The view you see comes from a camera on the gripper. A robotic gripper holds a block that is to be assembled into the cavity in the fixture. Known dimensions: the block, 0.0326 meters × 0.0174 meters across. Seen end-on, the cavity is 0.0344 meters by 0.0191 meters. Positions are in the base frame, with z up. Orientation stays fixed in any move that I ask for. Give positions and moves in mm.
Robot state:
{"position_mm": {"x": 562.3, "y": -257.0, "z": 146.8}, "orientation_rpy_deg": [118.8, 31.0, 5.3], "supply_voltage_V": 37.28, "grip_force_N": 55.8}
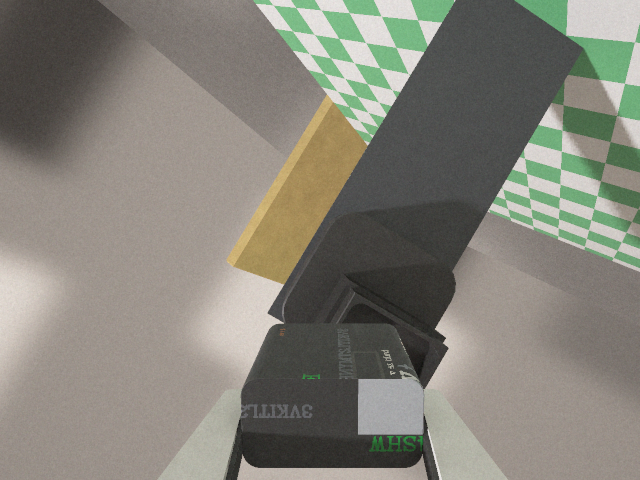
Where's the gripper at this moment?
{"x": 562.3, "y": -257.0, "z": 146.8}
